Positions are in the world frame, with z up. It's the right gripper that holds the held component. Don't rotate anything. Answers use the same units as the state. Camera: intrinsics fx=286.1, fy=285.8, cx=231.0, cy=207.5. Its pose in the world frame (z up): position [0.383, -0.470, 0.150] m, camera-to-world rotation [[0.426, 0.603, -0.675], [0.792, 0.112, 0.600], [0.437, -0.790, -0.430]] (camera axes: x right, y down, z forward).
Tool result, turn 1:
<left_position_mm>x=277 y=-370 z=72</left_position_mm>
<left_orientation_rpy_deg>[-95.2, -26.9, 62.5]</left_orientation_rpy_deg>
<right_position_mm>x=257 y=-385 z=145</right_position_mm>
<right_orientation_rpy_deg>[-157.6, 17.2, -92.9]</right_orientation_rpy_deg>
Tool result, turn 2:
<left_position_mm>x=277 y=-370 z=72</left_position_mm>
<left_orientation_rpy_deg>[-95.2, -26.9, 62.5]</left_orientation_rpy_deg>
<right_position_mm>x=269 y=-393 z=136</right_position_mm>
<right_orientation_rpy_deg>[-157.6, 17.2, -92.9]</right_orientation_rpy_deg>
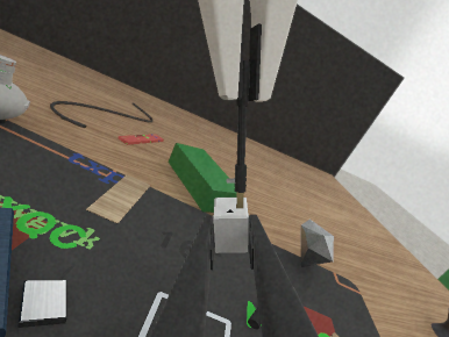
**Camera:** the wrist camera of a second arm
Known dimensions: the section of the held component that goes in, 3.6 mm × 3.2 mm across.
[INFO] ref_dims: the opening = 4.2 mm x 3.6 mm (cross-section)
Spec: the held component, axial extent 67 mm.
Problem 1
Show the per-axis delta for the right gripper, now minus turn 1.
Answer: x=12 y=-8 z=-9

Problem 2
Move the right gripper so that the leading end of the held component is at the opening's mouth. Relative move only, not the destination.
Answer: x=-3 y=-2 z=-5
